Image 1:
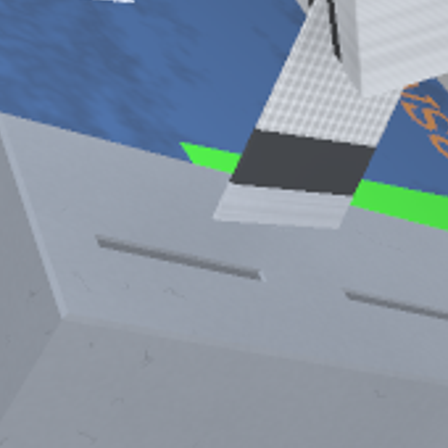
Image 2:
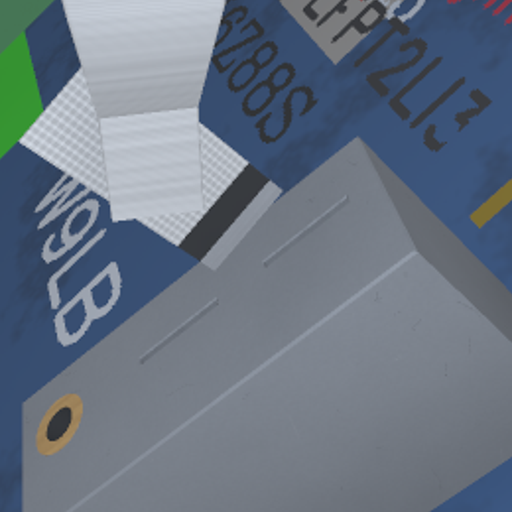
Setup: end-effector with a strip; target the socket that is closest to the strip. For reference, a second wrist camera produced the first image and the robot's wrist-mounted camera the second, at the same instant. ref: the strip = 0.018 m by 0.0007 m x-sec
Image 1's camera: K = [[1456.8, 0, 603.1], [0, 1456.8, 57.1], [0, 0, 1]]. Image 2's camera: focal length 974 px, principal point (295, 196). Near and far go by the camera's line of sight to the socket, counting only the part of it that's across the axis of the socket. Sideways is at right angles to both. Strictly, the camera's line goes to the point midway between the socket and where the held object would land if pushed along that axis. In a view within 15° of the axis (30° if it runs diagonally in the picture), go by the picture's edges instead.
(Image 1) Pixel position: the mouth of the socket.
(184, 259)
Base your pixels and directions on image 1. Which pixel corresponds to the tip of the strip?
(278, 223)
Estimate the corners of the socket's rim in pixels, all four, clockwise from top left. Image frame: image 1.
(97, 236), (260, 271), (264, 280), (101, 245)
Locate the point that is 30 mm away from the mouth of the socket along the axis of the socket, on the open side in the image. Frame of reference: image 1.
(333, 19)
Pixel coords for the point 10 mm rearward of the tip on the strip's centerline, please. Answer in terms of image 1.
(318, 137)
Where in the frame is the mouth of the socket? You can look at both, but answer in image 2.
(304, 232)
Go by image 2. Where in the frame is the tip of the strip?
(247, 230)
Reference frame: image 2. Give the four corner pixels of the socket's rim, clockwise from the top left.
(262, 261), (345, 196), (348, 201), (264, 267)
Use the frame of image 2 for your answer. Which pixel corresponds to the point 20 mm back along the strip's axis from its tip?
(173, 175)
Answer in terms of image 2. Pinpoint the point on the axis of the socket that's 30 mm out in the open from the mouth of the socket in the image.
(188, 130)
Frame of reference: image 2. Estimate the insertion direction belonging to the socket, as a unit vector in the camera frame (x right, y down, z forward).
[0.61, 0.55, 0.57]
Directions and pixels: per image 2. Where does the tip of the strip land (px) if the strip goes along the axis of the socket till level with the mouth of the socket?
(274, 251)
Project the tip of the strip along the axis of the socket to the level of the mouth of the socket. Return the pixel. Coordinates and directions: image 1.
(243, 277)
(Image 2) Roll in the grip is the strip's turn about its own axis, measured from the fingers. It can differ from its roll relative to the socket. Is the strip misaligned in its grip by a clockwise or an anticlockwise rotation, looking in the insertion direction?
Anticlockwise
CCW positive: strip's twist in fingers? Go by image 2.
+17°
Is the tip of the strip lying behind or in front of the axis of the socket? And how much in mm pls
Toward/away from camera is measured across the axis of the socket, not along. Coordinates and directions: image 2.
3.2 mm behind
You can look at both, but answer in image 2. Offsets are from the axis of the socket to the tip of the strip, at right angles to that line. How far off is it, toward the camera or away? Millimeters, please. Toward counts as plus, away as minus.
-3.2 mm
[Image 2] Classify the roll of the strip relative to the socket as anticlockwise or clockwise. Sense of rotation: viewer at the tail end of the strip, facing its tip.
anticlockwise
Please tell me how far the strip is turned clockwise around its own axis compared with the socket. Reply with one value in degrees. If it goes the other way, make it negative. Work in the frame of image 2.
-17
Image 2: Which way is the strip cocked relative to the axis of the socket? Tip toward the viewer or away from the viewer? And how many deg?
10 deg away
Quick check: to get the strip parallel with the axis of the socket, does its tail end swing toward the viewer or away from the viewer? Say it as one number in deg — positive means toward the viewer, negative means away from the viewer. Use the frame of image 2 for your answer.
-10
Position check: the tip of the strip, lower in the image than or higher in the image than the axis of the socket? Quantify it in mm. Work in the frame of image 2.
6.0 mm lower
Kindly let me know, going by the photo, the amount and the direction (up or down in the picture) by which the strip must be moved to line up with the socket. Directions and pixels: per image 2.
Up, 6.0 mm
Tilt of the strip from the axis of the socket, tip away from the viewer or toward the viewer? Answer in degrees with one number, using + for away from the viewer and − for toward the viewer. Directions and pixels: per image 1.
-8
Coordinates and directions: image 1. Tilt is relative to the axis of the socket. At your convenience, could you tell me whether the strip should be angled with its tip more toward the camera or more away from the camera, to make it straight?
Away
